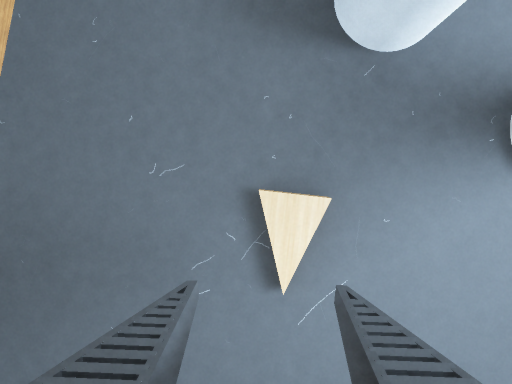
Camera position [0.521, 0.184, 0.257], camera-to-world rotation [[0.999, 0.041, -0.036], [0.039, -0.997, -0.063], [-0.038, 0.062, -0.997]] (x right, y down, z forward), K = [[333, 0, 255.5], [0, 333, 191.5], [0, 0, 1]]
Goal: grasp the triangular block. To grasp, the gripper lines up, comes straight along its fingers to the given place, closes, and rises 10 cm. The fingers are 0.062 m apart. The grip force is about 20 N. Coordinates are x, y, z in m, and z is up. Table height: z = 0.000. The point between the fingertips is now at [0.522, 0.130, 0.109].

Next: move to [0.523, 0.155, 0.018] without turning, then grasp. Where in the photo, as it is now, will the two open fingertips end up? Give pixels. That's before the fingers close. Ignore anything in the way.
[228, 211] and [313, 213]

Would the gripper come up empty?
Yes
